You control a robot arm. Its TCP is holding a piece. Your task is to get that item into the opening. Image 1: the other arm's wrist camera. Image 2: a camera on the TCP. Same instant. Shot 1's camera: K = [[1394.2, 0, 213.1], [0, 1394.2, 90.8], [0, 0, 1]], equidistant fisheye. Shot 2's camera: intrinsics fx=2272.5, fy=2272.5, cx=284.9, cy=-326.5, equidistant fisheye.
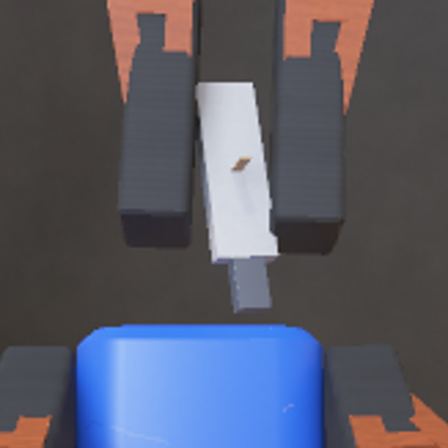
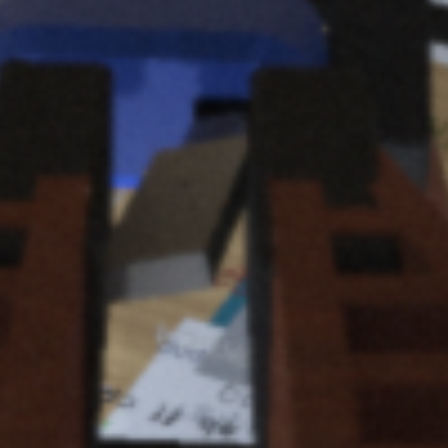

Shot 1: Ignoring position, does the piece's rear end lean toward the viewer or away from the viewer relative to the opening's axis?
away
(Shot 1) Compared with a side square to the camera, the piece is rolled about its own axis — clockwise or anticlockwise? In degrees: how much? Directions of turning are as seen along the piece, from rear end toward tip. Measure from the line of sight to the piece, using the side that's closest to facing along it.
Unclear from this view: somewhere between 1° clockwise and 37° anticlockwise. A closer look or another angle would help.
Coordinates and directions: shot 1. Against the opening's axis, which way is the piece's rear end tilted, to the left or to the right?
left
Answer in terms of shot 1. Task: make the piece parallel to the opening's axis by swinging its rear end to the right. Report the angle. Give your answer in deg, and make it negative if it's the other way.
+7
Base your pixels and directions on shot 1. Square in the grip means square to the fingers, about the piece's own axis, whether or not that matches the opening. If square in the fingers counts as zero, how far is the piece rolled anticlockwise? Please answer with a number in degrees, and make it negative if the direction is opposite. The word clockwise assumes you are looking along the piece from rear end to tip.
+15
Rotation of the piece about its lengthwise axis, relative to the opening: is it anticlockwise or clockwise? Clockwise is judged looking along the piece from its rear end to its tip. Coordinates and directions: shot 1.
anticlockwise
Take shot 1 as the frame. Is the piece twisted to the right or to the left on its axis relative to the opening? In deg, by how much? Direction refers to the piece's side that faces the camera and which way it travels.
15° right
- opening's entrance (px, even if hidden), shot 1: (253, 335)
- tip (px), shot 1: (252, 310)
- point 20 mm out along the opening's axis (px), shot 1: (251, 179)
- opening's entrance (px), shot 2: (222, 114)
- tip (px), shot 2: (221, 129)
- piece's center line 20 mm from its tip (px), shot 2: (177, 223)
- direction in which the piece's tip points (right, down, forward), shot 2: [0.13, -0.14, 0.98]
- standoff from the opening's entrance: 3.1 mm
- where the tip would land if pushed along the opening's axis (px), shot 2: (222, 114)
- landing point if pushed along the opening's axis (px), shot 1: (253, 335)
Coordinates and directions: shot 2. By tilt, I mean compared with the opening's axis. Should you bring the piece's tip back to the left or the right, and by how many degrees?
The left, 7°
